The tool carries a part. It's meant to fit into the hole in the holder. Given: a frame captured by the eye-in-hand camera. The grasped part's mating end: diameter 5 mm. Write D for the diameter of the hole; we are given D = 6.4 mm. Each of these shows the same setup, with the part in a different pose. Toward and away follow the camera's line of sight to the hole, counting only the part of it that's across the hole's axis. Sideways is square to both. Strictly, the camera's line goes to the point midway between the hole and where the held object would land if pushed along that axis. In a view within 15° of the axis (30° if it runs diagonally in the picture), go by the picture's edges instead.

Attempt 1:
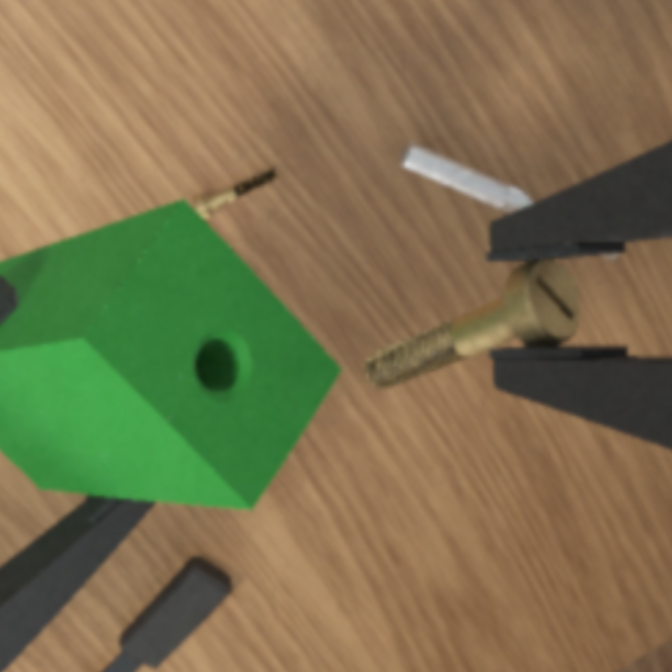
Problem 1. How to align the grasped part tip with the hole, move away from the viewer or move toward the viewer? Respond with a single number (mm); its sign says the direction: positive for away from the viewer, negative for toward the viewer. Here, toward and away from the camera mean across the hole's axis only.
-24.3
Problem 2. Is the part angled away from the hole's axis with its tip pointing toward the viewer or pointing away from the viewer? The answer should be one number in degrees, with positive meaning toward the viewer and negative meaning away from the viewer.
0
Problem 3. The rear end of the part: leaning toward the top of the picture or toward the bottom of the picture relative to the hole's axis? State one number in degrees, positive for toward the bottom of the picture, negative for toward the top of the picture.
-10
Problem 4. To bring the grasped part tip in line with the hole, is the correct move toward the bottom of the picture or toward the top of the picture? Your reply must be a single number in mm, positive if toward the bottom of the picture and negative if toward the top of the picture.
-2.5
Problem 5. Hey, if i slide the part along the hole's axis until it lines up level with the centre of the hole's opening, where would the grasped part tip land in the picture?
(375, 371)

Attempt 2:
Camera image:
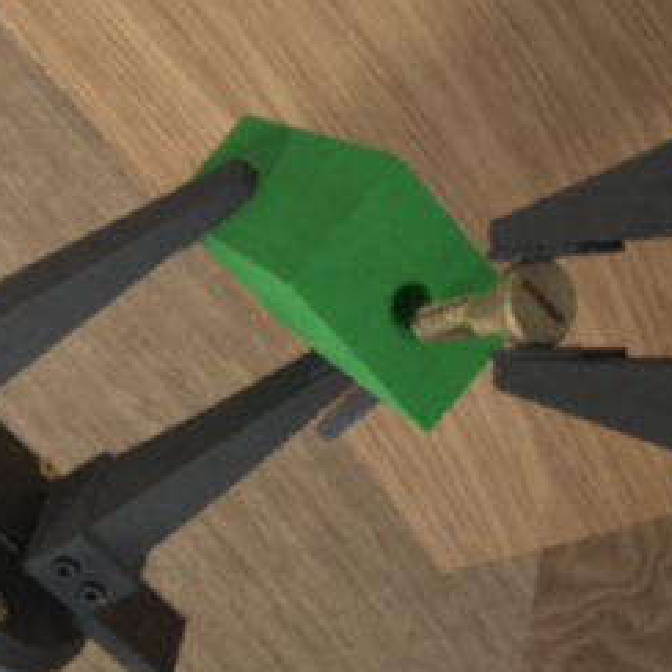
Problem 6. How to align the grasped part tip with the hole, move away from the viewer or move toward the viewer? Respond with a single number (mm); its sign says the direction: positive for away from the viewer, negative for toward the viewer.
-2.1
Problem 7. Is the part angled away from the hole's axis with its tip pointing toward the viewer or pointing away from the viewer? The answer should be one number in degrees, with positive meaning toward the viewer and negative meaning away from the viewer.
-12
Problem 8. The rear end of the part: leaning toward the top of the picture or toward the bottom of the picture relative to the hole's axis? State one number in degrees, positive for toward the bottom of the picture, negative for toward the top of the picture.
-14
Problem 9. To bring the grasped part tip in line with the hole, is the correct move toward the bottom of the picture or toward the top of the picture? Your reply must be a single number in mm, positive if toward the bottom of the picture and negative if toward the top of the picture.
-0.9
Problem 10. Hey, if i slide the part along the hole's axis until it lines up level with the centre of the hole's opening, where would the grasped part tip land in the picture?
(424, 321)

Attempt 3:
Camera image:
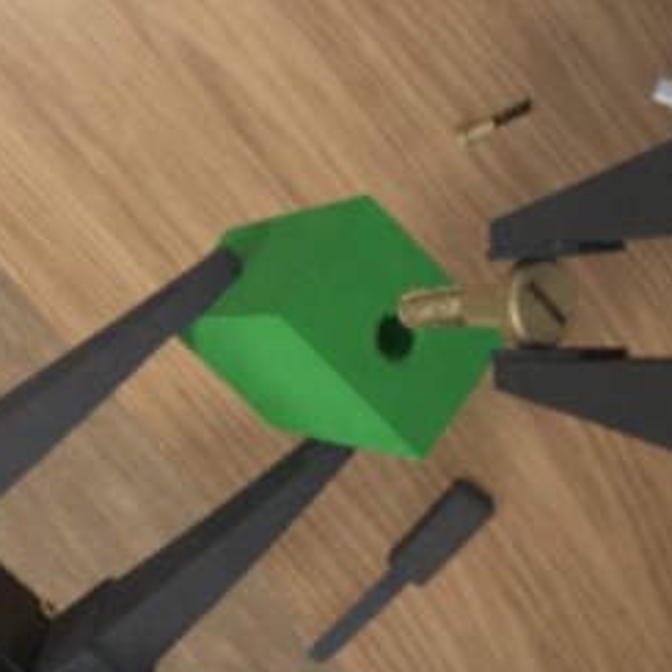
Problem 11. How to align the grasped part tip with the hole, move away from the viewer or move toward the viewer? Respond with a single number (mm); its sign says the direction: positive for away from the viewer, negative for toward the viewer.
3.6
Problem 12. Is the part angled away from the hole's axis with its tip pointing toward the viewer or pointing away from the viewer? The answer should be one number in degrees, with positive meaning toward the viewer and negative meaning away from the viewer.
0
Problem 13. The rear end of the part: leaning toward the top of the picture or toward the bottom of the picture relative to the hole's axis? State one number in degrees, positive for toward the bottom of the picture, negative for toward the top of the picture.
0
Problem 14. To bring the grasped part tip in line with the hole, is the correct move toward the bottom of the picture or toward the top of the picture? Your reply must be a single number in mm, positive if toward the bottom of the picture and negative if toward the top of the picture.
3.7
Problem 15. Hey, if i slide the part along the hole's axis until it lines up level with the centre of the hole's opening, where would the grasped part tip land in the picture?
(377, 309)

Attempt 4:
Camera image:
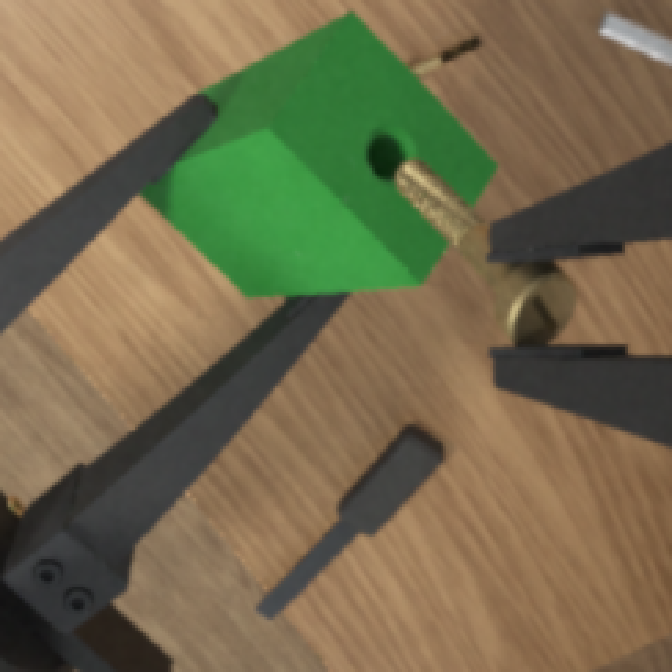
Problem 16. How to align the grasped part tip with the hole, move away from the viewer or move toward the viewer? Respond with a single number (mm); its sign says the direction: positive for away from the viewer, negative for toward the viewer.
3.3
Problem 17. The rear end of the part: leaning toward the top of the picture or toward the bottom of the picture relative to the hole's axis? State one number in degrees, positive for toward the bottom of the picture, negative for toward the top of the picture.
33
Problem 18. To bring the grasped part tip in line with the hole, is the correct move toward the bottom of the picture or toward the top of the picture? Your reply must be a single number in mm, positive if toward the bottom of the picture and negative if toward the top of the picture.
-3.0
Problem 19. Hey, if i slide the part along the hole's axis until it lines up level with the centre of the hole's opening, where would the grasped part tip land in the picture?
(376, 183)

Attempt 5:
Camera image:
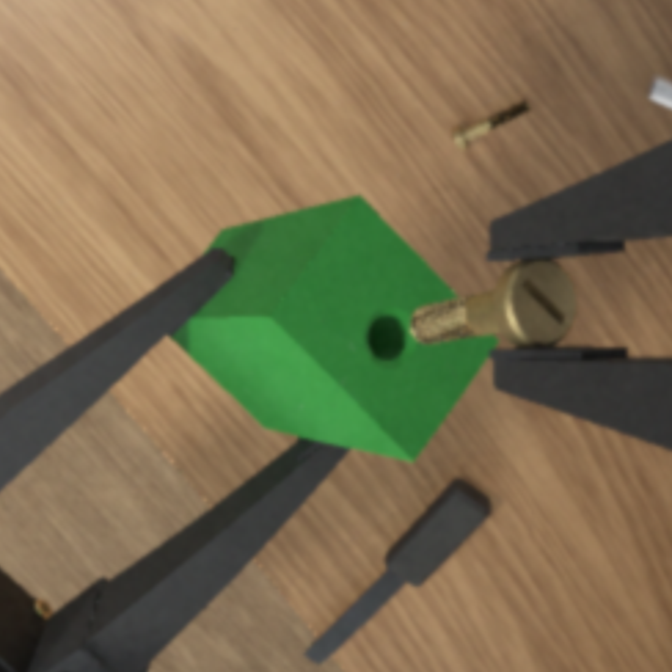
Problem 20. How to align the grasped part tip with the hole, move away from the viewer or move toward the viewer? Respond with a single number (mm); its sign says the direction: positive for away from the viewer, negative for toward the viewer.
0.6
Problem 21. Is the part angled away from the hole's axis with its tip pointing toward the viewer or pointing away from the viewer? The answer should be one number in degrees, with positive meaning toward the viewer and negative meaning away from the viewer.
-4
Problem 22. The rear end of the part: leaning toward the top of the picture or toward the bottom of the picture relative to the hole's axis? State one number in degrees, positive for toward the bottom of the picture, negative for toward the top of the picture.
-4
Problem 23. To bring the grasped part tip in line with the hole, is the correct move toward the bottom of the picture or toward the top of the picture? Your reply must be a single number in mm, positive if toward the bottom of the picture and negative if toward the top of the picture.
1.7
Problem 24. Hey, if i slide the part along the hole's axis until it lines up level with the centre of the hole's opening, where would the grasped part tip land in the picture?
(387, 325)
